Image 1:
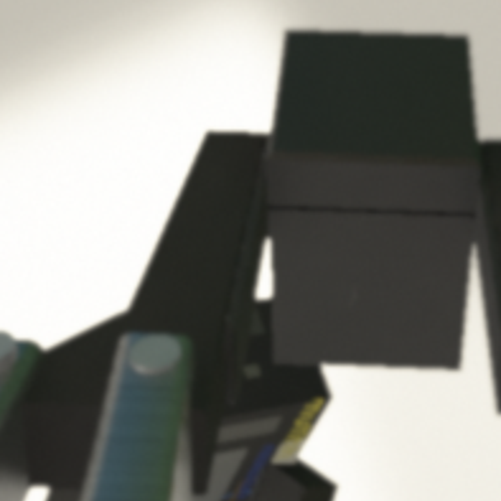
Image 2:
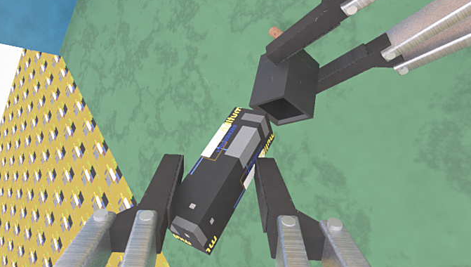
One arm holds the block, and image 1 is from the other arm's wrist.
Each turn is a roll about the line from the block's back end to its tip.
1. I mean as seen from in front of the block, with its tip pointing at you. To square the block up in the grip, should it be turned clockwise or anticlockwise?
anticlockwise
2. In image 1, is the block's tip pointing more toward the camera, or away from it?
toward
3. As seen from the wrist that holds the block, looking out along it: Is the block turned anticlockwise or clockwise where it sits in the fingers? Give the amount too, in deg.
anticlockwise, 22°
